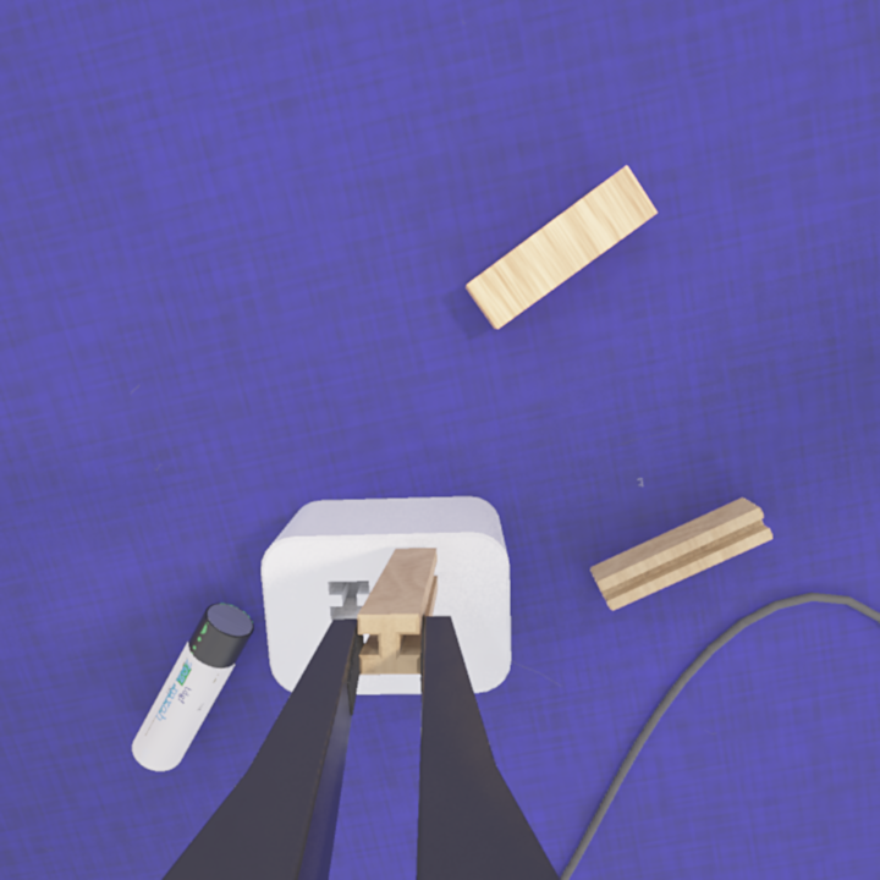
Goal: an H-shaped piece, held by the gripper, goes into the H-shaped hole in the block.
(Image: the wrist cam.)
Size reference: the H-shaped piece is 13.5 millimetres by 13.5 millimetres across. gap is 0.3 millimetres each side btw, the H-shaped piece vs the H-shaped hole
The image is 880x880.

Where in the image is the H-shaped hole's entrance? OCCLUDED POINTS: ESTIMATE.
(349, 600)
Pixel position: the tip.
(417, 567)
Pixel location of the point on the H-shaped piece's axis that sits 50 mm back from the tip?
(398, 620)
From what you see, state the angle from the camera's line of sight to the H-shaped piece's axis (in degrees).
16°
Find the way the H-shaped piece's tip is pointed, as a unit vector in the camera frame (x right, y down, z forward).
[0.07, -0.05, 1.00]
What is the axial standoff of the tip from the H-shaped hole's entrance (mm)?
7.2 mm
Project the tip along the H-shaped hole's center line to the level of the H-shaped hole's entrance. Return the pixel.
(418, 559)
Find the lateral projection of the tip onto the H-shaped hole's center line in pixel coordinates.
(346, 610)
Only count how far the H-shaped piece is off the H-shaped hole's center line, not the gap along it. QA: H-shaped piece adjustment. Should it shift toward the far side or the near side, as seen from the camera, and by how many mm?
Far side, 20.7 mm
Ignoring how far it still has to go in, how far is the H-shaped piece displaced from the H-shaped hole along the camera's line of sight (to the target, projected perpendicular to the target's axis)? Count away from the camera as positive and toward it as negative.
-20.7 mm
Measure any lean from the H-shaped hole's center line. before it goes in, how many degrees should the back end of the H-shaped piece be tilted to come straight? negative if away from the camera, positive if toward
-7°
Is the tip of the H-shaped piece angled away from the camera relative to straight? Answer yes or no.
yes
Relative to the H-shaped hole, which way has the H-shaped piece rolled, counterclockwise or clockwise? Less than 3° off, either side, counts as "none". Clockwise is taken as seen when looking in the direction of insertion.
none
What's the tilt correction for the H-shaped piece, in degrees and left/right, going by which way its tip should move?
4° left
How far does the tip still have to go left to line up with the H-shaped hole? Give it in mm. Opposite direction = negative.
+18.8
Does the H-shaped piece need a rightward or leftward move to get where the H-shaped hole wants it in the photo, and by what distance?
Leftward, 18.8 mm
